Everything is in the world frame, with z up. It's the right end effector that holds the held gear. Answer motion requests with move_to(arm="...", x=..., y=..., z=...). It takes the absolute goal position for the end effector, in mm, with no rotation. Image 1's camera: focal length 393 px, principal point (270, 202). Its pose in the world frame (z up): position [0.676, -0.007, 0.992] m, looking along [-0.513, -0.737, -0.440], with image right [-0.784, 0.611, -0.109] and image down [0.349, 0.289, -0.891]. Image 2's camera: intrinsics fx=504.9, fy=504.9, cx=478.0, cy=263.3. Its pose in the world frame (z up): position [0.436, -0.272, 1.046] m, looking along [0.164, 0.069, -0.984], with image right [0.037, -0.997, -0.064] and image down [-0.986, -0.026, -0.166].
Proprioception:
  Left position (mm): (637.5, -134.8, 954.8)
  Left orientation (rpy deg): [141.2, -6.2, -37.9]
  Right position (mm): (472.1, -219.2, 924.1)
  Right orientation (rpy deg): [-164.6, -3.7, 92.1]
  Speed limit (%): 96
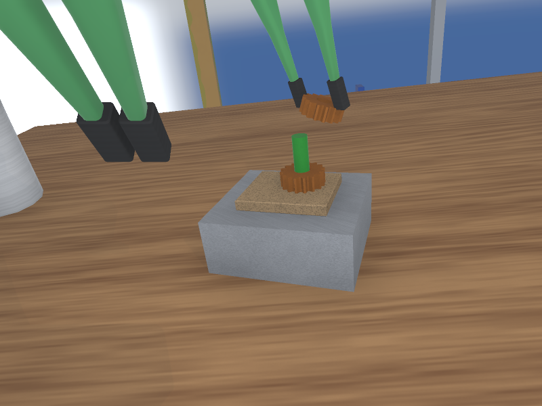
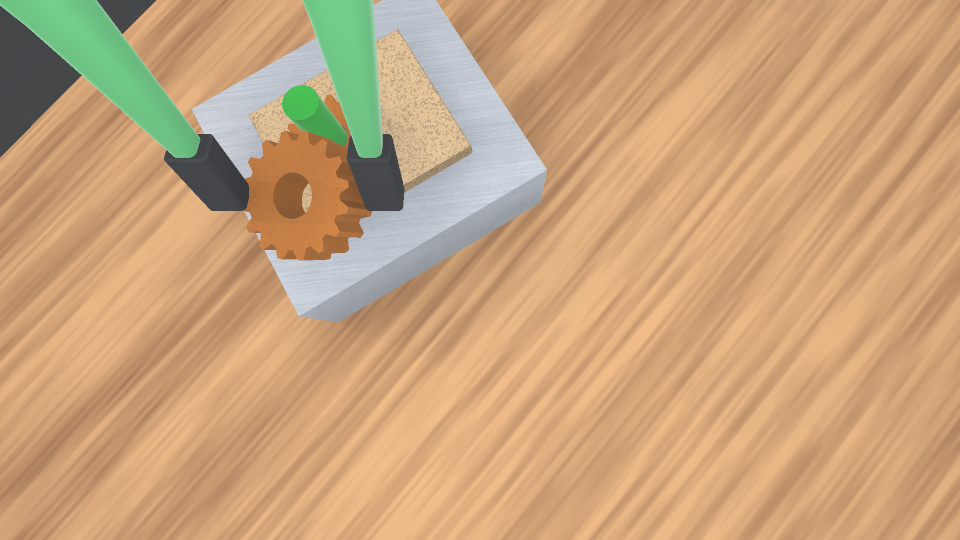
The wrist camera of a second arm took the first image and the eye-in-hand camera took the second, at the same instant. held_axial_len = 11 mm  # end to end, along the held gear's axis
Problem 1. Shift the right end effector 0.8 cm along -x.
move_to(arm="right", x=464.1, y=-219.2, z=924.1)
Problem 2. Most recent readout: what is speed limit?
96%
